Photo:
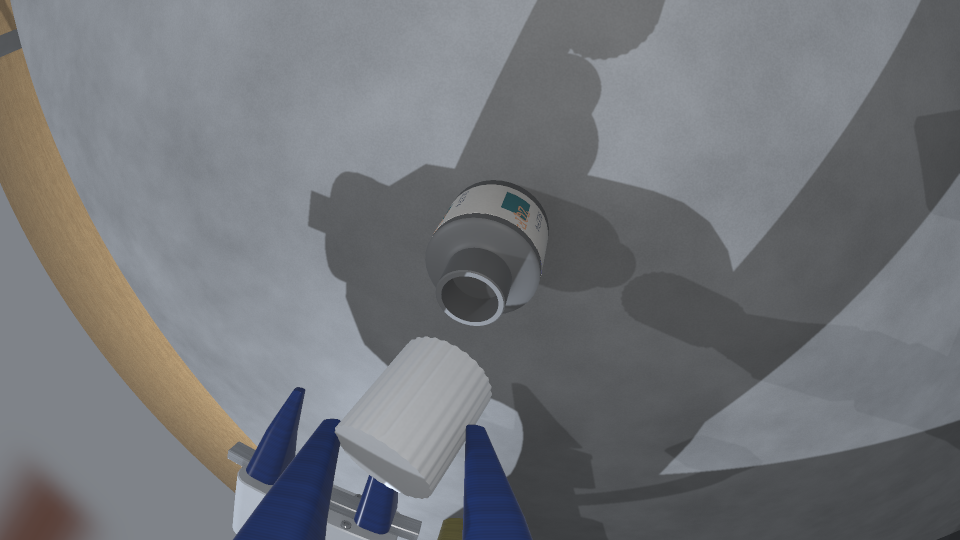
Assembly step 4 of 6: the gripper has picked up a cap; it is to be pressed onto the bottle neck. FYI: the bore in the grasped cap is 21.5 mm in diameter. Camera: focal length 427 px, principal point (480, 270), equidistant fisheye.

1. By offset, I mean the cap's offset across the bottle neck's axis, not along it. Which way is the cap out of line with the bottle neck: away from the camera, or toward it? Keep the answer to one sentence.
It is out of line away from the camera.
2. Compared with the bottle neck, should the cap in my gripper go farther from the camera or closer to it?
It should go closer to the camera.
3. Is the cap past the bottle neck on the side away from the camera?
Yes
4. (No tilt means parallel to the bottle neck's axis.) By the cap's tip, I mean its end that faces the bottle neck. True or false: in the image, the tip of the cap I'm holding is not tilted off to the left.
True
